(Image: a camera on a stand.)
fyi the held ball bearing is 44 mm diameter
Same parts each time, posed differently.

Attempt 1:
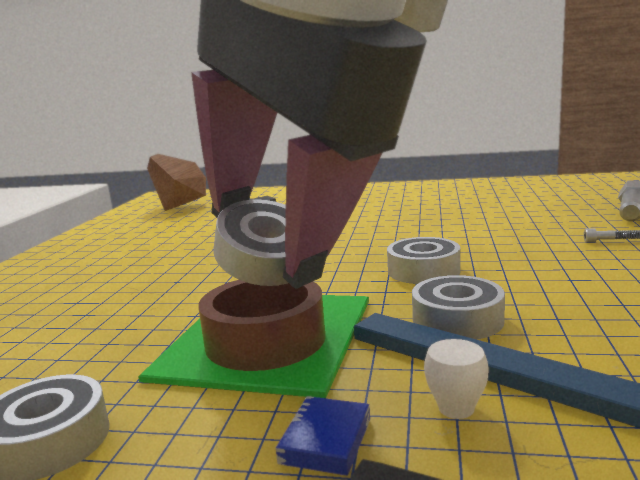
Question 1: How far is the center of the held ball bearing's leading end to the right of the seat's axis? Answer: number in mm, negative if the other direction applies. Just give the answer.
2.9
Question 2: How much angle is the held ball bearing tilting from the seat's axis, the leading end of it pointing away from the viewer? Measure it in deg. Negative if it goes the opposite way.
21
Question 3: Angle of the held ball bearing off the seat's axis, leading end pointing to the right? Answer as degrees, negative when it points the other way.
-13
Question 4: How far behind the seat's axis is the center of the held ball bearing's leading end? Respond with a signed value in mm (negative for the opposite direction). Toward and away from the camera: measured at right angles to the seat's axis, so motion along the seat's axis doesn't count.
2.1
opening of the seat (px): [260, 296]
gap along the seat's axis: 20.1 mm

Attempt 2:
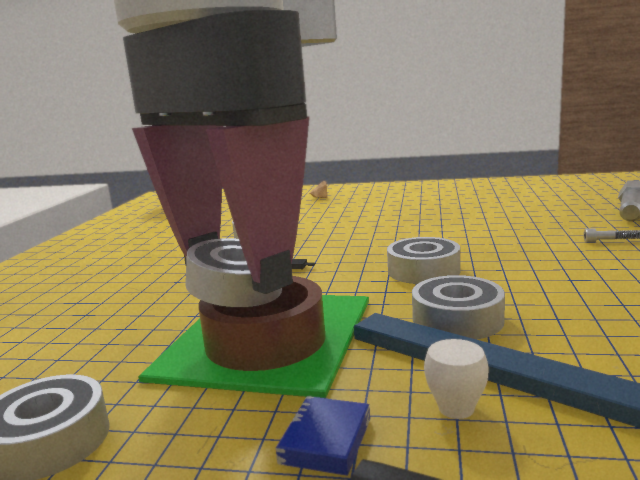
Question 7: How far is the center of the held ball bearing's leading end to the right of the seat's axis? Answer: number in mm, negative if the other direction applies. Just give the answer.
-11.3
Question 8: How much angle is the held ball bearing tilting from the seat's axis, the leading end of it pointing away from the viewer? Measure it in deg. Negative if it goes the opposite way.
4
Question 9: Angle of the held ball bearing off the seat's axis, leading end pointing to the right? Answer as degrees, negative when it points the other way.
-11
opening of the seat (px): [260, 296]
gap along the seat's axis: 6.6 mm

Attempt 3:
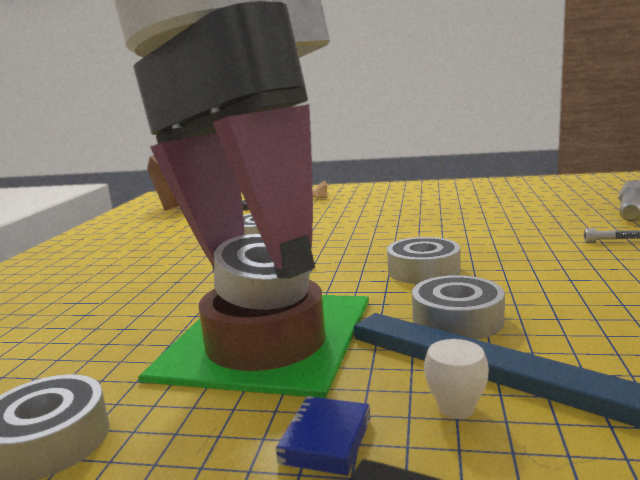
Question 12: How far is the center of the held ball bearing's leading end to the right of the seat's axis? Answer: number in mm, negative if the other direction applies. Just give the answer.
1.3
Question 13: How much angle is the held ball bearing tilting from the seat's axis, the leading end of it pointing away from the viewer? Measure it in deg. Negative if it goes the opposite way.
10
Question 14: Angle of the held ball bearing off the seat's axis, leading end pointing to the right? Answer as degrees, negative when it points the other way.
-8
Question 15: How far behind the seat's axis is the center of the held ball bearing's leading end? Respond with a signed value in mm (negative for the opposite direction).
3.8
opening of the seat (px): [260, 296]
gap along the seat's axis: 5.0 mm

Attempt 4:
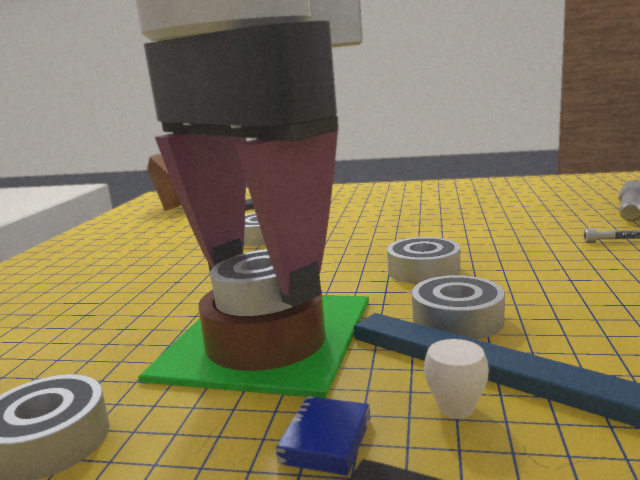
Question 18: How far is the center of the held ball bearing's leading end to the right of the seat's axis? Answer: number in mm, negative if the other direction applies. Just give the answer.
1.7
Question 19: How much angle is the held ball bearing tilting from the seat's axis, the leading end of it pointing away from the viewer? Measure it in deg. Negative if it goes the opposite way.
-1
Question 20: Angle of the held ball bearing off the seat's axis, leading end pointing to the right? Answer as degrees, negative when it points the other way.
3
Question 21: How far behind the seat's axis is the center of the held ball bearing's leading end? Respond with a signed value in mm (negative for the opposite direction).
-5.1
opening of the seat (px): [260, 296]
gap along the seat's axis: 2.4 mm

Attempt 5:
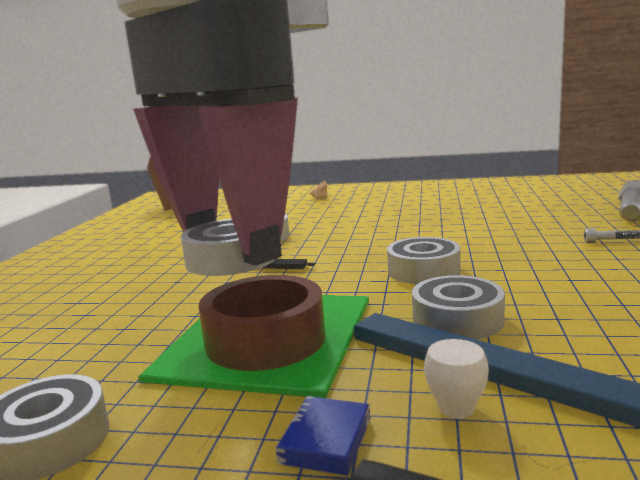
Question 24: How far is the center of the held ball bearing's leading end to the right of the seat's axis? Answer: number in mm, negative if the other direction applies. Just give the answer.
-11.5
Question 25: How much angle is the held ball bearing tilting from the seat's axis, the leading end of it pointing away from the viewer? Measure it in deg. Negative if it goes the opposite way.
-1
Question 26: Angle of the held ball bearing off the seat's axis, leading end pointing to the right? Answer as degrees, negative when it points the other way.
0
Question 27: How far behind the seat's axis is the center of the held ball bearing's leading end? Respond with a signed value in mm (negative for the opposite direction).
17.8
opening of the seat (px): [260, 296]
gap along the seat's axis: 13.8 mm

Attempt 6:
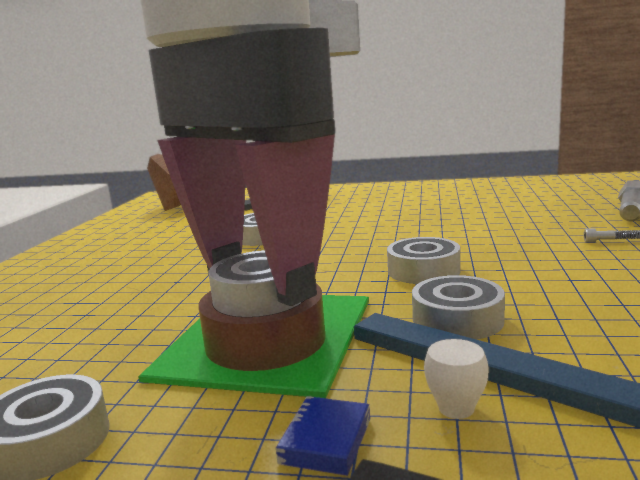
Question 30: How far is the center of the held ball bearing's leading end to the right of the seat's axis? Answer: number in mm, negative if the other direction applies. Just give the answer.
0.0
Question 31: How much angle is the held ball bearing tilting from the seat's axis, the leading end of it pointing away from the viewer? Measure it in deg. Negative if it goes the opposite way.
0
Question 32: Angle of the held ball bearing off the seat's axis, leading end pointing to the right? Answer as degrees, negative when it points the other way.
0
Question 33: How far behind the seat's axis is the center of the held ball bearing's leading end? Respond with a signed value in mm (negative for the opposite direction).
0.0
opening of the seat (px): [260, 296]
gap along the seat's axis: 0.1 mm

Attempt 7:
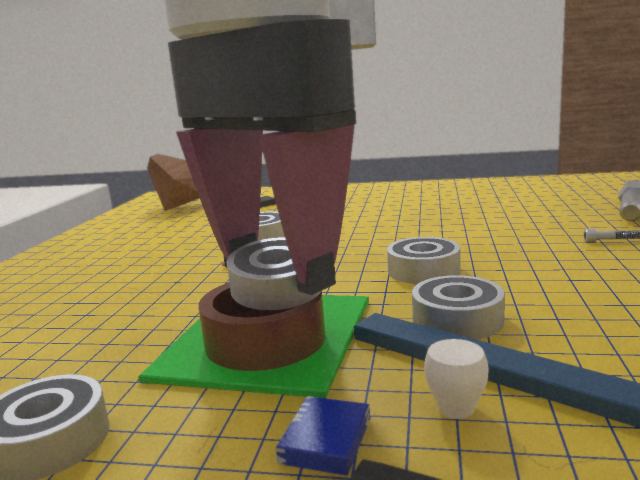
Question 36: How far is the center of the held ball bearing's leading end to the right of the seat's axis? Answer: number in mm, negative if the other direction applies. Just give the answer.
8.4
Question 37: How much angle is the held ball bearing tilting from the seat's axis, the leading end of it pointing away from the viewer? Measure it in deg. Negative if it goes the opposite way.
7
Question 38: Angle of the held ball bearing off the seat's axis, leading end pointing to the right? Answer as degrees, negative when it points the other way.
0
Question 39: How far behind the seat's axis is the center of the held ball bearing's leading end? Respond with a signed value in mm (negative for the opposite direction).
4.2
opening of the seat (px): [260, 296]
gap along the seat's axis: 2.8 mm
